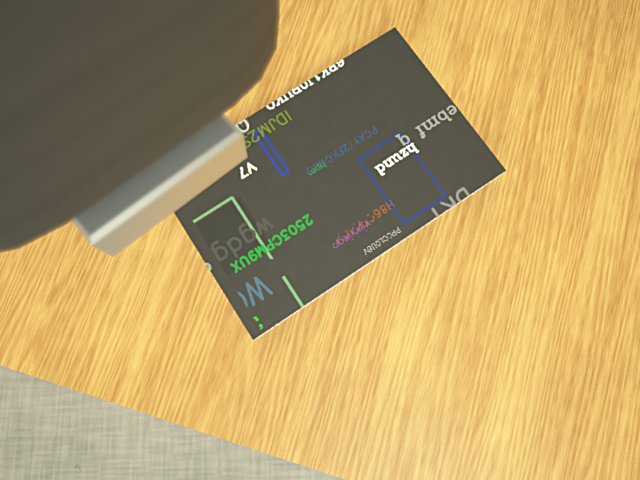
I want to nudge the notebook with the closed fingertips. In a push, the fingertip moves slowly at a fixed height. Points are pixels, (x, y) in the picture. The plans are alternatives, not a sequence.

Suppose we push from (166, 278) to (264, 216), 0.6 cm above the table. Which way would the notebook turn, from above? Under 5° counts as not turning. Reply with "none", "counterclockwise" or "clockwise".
none

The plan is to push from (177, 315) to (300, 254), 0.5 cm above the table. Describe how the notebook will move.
It slides, and turns counterclockwise by about 15° (seen from above).

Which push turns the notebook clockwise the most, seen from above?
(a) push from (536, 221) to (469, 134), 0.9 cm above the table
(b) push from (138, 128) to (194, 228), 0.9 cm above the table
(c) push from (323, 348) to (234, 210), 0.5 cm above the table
(c)
